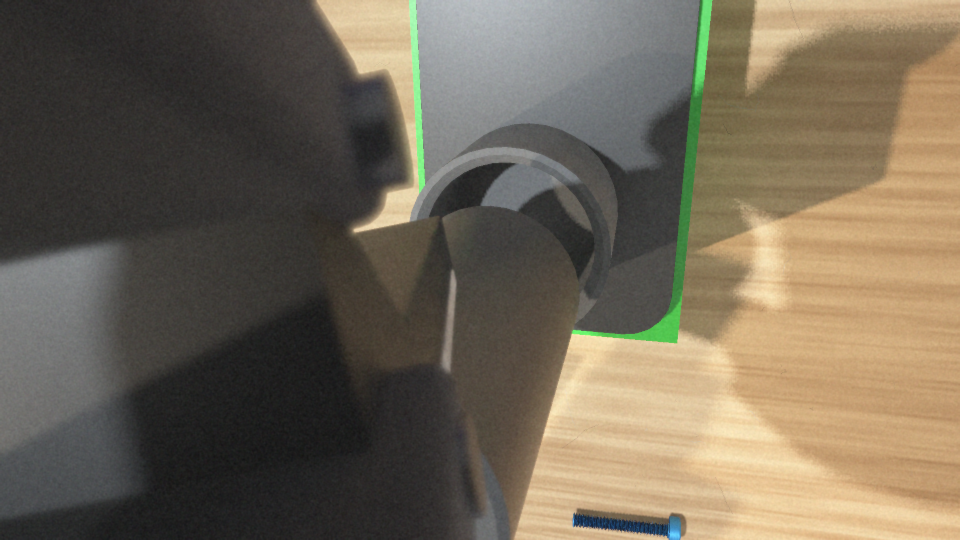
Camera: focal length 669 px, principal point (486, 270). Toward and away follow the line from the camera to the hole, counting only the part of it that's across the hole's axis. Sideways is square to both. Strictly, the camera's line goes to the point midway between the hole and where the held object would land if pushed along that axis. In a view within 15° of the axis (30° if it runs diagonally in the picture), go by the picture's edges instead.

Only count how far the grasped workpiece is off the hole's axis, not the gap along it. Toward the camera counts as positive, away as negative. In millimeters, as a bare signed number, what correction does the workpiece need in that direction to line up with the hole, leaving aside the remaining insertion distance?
1.9
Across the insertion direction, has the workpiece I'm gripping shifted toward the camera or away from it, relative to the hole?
It has shifted away from the camera.
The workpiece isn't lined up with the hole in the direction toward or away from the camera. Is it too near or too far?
Too far
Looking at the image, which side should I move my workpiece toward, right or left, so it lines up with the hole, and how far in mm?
Left, 1.5 mm
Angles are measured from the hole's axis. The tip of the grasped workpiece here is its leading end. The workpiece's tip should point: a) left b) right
a
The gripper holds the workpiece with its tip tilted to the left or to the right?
The tip is tilted to the right.
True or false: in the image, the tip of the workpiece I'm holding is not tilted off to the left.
True
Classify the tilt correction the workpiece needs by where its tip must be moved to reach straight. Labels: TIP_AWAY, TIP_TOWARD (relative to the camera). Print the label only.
TIP_TOWARD
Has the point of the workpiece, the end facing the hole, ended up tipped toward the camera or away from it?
Away from it
